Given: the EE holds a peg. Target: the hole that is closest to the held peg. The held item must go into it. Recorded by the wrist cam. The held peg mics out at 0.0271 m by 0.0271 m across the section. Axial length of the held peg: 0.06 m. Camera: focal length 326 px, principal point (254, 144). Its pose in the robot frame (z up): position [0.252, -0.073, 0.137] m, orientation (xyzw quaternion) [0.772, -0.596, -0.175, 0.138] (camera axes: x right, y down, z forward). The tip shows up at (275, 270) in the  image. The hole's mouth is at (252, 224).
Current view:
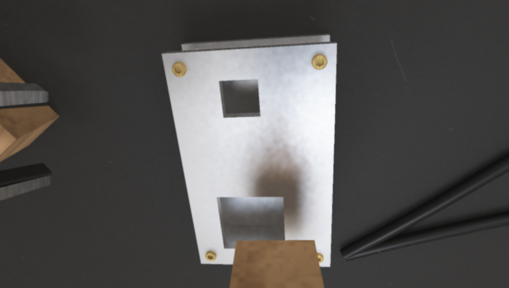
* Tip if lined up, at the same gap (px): (245, 264)
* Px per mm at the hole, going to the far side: 1.9
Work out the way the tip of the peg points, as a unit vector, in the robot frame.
[-0.07, 0.05, -1.00]
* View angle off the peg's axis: 43 degrees
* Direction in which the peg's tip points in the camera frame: [0.04, -0.37, 0.93]
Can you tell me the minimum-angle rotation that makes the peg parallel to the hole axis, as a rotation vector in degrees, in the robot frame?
[-3, -4, 0]
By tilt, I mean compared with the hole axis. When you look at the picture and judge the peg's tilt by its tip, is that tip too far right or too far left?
The tip is too far left.
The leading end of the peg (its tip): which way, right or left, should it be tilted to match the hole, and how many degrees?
Right, 3°
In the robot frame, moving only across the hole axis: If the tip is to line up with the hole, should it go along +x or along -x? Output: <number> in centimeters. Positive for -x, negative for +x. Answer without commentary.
0.1
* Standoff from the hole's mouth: 2.3 cm
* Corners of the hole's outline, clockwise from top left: (216, 197), (283, 197), (285, 249), (224, 248)
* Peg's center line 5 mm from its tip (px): (276, 281)
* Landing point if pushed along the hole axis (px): (278, 229)
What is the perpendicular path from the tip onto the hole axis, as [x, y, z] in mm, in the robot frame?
[-0.5, 11.4, 0.0]
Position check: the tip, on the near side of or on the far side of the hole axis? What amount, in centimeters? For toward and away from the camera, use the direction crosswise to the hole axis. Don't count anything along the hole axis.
Far side, 0.1 cm
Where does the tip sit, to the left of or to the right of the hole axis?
Right
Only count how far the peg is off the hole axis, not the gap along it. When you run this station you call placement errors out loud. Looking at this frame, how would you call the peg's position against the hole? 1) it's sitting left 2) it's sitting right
2
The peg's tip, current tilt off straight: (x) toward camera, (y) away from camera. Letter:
y
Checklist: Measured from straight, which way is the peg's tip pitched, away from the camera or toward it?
The tip is pitched 4° away from the camera.
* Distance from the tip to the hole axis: 1.1 cm
